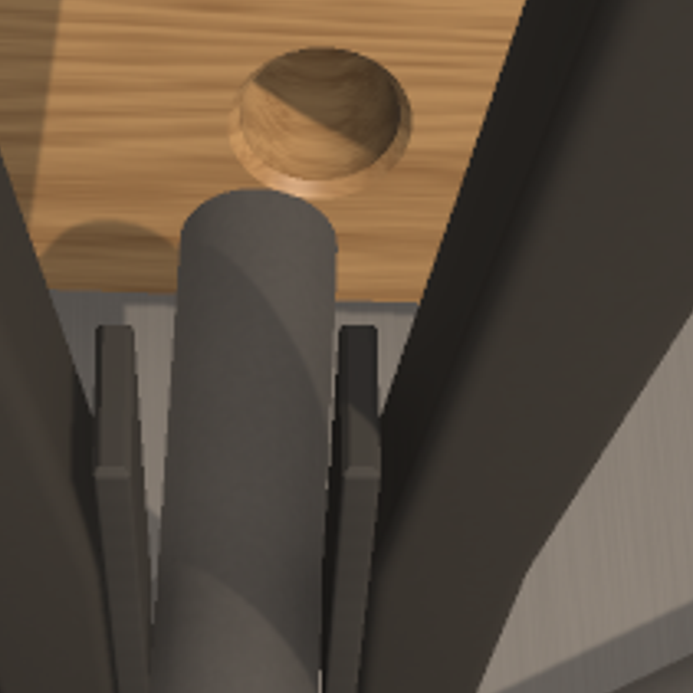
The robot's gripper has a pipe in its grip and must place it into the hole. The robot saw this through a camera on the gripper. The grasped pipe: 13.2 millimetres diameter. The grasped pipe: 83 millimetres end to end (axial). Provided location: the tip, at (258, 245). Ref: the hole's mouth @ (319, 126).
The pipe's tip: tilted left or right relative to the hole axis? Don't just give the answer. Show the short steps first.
Tip at (258, 245)
30 mm back along its center line: (240, 565)
If it were straight, that would be at (251, 549)
The difference has a component of 11.4 px left
At about 12.71 px/mm, that's 11.4 / 12.71 = 0.9 mm
Its tail end leans asin(0.9 / 30) = 2° that way, so its tip points right
So: Right
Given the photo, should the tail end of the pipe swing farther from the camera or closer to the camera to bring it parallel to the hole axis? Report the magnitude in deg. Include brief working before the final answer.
If it were straight, the pipe would be seen about 46° from end-on
It's seen about 50° from end-on
Its tail end leans 50 - 46 = 4° farther from the camera, so its tip points closer to the camera
So: 4 degrees closer
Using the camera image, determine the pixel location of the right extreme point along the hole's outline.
(400, 126)
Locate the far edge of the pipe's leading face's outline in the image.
(259, 298)
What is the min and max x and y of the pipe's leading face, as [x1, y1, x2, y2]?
[180, 188, 337, 298]
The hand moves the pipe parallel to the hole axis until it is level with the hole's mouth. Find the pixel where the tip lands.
(261, 127)
